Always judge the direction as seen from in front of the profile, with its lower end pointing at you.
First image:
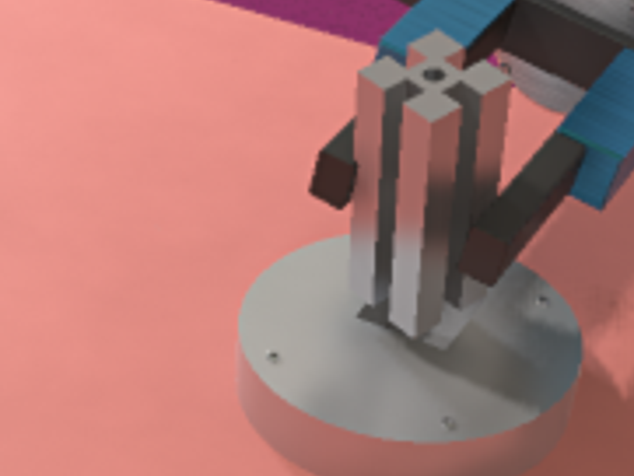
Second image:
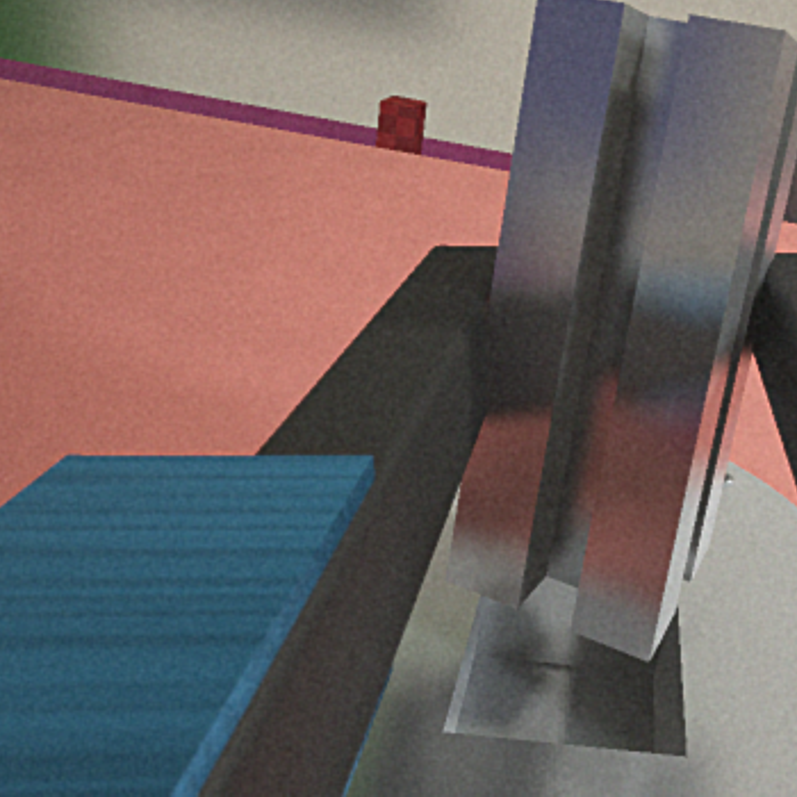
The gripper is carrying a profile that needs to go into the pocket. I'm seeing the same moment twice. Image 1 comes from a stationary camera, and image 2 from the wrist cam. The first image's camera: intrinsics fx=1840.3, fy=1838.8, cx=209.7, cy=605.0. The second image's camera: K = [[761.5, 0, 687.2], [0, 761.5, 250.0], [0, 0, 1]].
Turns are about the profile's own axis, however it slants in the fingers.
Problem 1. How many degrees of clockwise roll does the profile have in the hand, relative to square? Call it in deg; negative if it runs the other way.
-20.3
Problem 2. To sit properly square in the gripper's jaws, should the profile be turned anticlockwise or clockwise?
clockwise
